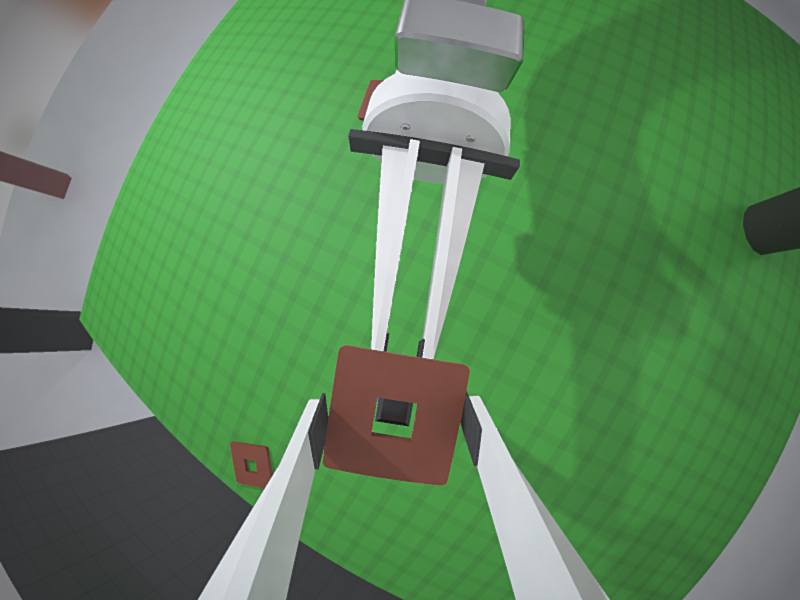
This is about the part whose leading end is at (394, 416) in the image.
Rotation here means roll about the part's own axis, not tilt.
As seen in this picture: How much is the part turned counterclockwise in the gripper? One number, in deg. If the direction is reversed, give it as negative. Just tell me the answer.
-11

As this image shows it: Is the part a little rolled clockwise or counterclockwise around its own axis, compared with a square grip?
clockwise
